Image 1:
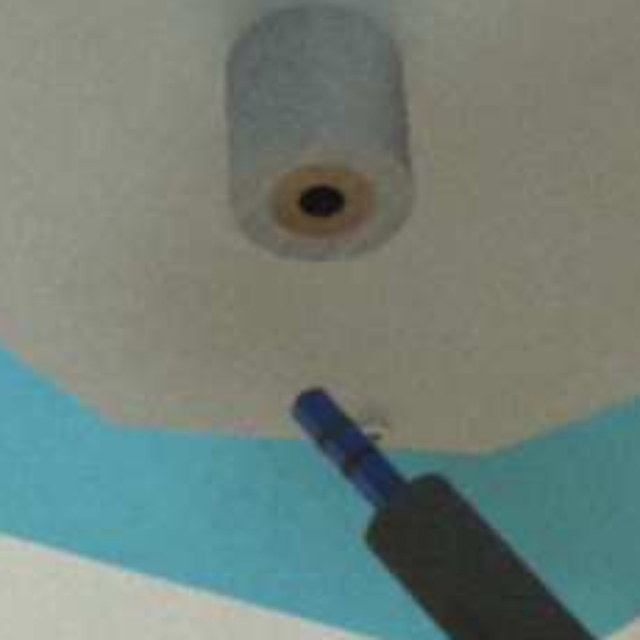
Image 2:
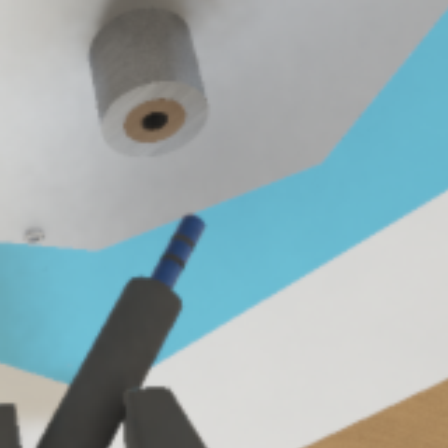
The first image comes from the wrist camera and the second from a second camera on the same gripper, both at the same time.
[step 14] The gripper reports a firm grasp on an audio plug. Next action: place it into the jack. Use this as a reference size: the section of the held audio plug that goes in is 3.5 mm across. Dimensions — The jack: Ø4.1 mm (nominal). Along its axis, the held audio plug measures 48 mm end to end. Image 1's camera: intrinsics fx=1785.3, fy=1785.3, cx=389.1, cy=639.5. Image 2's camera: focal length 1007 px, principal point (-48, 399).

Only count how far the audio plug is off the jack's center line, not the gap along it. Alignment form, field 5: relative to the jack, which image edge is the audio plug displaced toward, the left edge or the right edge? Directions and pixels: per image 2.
Right edge
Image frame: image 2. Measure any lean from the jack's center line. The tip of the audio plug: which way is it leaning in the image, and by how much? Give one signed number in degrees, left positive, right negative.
-32°
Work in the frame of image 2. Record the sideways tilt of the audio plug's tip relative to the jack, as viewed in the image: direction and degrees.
Right, 32°
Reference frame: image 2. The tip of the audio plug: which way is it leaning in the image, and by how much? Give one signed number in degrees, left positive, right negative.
-32°
